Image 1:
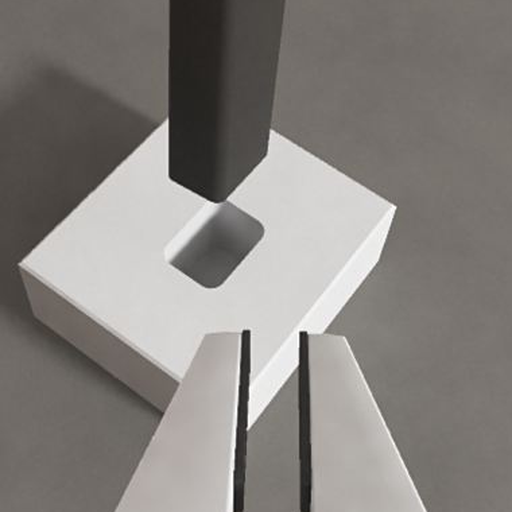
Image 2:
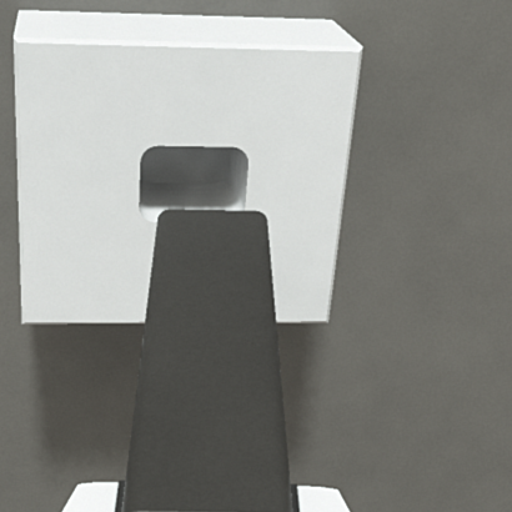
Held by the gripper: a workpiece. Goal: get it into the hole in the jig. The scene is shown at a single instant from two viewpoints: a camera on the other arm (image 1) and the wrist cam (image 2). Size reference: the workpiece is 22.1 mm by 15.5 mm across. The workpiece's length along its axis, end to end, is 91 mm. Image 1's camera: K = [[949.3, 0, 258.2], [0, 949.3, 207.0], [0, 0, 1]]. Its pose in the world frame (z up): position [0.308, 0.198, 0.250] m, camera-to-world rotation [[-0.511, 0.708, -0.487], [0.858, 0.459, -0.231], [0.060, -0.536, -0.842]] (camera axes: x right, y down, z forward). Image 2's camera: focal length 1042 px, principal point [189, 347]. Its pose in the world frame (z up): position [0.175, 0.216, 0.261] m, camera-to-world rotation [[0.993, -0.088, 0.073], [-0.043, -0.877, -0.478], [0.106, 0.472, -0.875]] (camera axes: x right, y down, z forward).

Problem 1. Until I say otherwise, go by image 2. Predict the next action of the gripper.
Swing the workpiece's rear end 8° right, pivoting on its leading end. Turn it 3° clockwise, as seen from its rear end. Then slide it straight in.
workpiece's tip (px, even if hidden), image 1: [218, 165]
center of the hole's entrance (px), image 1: [214, 241]
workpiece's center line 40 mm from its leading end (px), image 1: [227, 29]
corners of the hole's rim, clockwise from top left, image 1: [215, 192], [270, 228], [213, 294], [157, 255]
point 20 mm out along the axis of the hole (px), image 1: [216, 201]
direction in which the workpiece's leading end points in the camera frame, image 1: [-0.07, 0.65, 0.75]
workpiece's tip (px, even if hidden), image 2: [212, 243]
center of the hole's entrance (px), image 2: [193, 185]
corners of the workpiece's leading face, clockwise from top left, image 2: [160, 210], [264, 212], [261, 275], [161, 273]
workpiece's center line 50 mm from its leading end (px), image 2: [209, 381]
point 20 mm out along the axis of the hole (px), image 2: [203, 216]
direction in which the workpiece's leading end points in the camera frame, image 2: [0.03, -0.53, 0.85]
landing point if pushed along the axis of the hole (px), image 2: [193, 184]
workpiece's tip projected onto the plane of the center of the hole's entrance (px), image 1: [215, 241]

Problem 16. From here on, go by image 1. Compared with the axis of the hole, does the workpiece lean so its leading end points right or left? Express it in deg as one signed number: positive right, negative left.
-1

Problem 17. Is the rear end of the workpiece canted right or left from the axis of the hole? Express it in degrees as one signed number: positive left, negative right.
-1
